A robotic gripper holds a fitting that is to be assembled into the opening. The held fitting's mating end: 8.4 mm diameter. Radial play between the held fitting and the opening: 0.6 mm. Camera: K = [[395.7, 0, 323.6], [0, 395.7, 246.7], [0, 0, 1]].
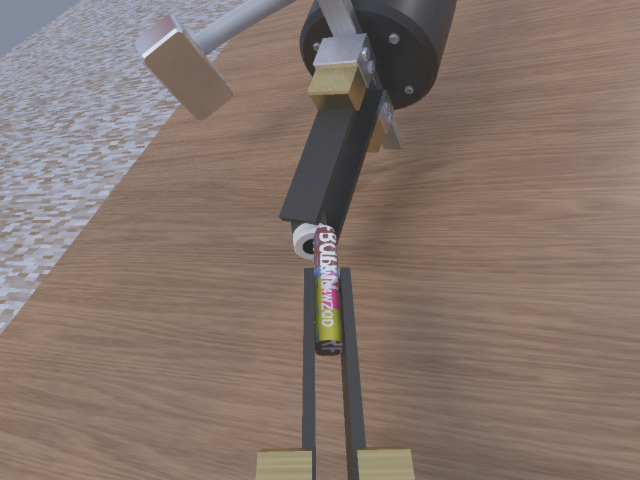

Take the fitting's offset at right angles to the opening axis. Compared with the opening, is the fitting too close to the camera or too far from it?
Too close
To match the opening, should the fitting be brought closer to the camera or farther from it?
Farther
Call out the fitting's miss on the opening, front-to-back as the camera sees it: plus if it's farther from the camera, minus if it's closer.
-10 mm
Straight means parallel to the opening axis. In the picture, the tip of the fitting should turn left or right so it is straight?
left
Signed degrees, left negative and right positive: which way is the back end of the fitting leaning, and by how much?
-7°
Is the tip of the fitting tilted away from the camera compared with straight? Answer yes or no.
no
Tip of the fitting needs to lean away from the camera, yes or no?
Yes
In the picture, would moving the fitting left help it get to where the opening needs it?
Yes
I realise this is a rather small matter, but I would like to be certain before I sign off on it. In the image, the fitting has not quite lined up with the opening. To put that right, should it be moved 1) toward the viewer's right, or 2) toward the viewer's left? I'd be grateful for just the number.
2
